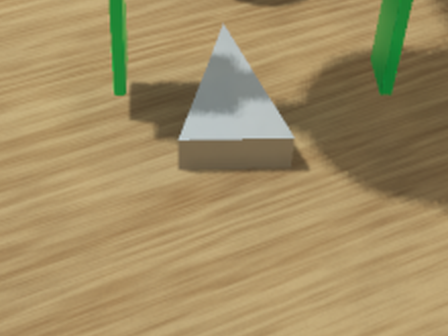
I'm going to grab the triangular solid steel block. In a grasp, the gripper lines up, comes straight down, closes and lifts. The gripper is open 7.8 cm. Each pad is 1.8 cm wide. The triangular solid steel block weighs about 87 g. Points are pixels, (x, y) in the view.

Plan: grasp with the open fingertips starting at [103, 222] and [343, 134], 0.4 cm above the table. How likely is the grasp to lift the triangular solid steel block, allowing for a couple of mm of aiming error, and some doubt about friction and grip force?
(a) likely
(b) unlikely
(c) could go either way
c
